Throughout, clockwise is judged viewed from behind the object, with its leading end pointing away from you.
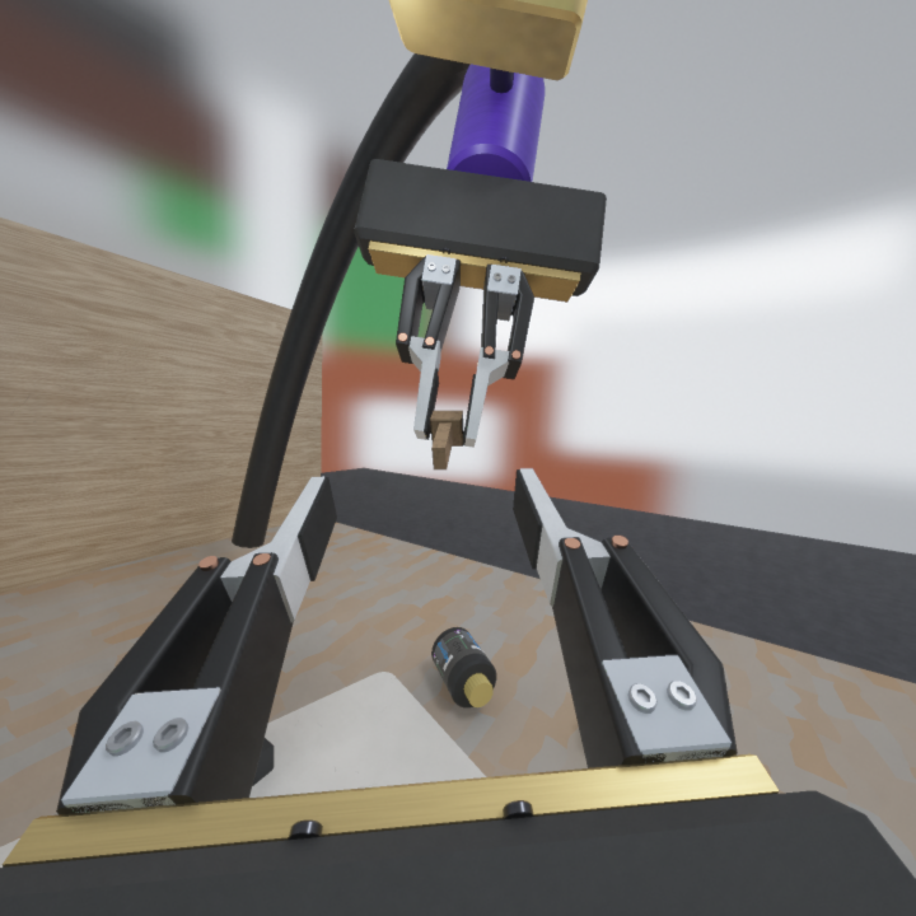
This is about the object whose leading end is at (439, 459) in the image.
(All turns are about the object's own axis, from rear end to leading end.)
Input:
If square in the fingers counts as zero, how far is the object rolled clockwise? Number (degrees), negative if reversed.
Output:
10

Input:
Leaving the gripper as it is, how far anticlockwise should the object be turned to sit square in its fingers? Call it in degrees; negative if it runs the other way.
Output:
10
